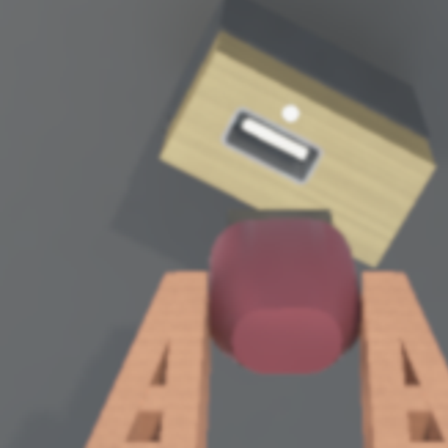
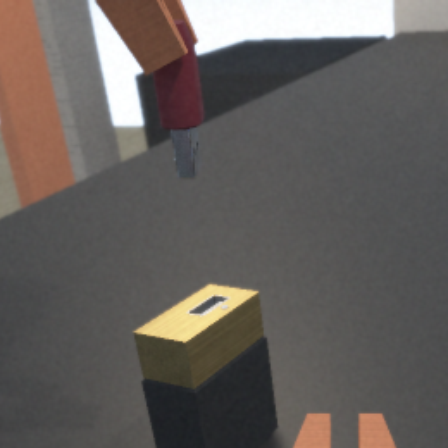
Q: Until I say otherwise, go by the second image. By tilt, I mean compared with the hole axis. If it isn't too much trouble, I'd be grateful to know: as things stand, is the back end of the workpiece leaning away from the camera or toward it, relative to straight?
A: Toward

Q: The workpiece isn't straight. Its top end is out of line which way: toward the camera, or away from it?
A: toward

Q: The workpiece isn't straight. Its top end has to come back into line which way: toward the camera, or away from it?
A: away

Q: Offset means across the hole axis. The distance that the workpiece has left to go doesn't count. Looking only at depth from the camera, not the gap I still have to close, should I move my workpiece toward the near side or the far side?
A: Toward the far side.

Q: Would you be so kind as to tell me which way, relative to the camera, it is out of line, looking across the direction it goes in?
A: Toward the camera

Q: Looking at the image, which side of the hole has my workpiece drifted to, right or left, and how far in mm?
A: Right, 0.9 mm

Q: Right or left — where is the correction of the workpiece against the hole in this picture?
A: Left

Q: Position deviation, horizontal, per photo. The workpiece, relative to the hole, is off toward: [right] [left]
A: Right
